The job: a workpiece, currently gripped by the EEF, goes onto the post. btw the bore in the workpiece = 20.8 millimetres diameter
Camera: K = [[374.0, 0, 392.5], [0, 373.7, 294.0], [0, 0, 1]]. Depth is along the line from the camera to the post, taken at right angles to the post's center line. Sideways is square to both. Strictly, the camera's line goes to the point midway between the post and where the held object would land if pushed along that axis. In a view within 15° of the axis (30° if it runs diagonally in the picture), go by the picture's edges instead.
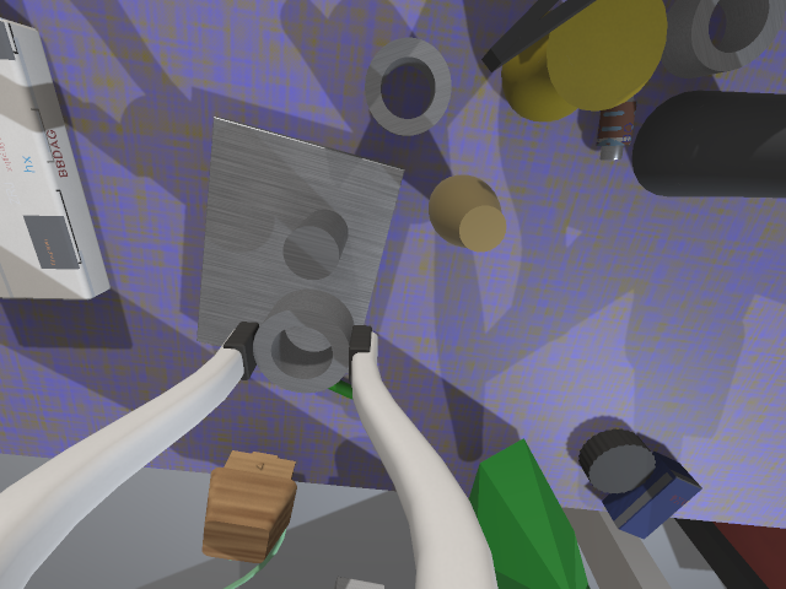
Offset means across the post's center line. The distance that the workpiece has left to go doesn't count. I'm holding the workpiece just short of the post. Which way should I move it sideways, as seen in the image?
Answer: Left.
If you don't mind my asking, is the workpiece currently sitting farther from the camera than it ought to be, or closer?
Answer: farther
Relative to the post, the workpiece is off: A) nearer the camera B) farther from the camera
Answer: B
